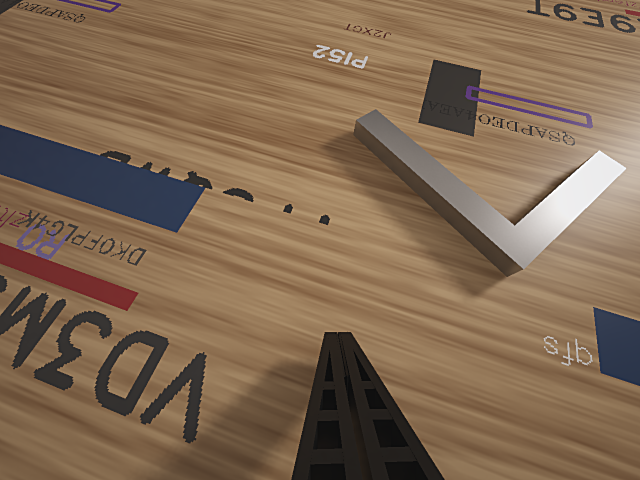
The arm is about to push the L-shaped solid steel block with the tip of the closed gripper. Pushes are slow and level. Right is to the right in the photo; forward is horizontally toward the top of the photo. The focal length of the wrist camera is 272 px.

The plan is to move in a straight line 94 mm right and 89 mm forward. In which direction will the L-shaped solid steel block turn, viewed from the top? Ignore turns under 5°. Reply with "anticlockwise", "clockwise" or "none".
none
